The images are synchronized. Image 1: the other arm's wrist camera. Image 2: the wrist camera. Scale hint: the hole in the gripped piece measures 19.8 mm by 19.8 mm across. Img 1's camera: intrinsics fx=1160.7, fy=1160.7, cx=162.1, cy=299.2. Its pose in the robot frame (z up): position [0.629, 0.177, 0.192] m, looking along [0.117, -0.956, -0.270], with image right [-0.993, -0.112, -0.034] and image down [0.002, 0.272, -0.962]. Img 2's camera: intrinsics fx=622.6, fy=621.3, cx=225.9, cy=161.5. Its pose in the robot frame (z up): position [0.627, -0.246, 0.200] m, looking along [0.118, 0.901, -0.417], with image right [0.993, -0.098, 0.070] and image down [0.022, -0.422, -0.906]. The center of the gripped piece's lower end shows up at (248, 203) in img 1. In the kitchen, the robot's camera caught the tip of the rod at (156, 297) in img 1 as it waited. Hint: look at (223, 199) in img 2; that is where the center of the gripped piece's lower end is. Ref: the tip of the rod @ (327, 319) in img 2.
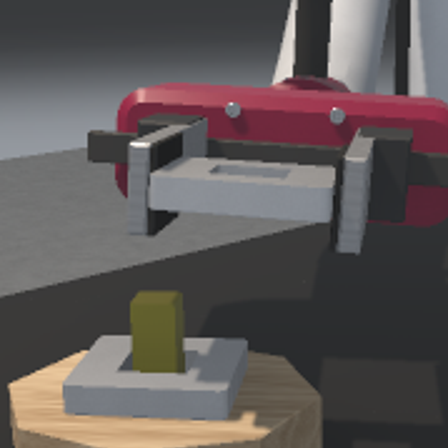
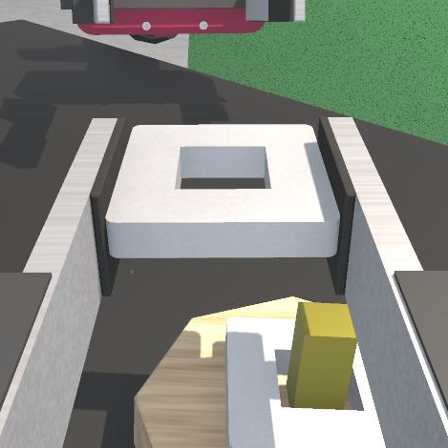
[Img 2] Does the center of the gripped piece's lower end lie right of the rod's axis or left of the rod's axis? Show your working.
Lower end at (223, 199), rod at (327, 319)
Gap along the axis ≈ 27.8 mm
Pushed straight on, it lands at (215, 299)
Its miss has a component of 113.5 px left
Scale that way ≈ 4.17 px/mm
Offset = 113.5 / 4.17 = 27.2 mm
=> left

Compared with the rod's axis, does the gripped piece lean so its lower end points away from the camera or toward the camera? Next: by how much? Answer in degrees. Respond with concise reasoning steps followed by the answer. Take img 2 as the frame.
Lower end at (223, 199)
10 mm back along its center line: (222, 160)
If it were straight, that would be at (226, 159)
The difference has a component of 1.2 px toward the camera
At about 1.94 px/mm, that's 1.2 / 1.94 = 0.6 mm
Its upper end leans asin(0.6 / 10) = 3° that way, so its lower end points away from the camera
=> 3° away

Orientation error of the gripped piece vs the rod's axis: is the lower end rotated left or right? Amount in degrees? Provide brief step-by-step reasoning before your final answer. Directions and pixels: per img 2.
Lower end at (223, 199)
10 mm back along its center line: (222, 160)
If it were straight, that would be at (226, 159)
The difference has a component of 2.9 px left
At about 4.55 px/mm, that's 2.9 / 4.55 = 0.6 mm
Its upper end leans asin(0.6 / 10) = 3° that way, so its lower end points right
=> 3° right

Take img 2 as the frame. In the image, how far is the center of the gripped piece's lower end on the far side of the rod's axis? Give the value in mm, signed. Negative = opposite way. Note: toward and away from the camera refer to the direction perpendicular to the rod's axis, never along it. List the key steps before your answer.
Img 2: lower end at (223, 199), rod at (327, 319)
Img 1: lower end at (248, 203), rod at (156, 297)
Let g be the gap along the axis, d the offset away from img 2's camera, and s the offset to the right in img 2
s ≈ -27.2 mm
In img 2 it looks 21.1 mm out along the axis: 0.79 g + 0.6 d + 0.07 s = 21.1
In img 1 it looks 23.8 mm out along the axis: 0.96 g - 0.25 d + 0.1 s = 23.8
Solving: g = 28.0 mm, d = 1.5 mm
=> 1.5
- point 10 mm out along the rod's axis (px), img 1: (155, 262)
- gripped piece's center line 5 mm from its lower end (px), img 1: (249, 184)
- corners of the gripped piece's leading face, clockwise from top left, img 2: (135, 154), (309, 154), (338, 258), (107, 259)
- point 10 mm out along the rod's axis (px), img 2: (333, 284)
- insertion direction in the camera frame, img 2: [-0.07, 0.91, 0.42]
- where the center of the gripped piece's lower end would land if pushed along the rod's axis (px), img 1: (249, 305)

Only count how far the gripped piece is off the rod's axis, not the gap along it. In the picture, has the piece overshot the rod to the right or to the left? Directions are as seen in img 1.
It has overshot to the right.
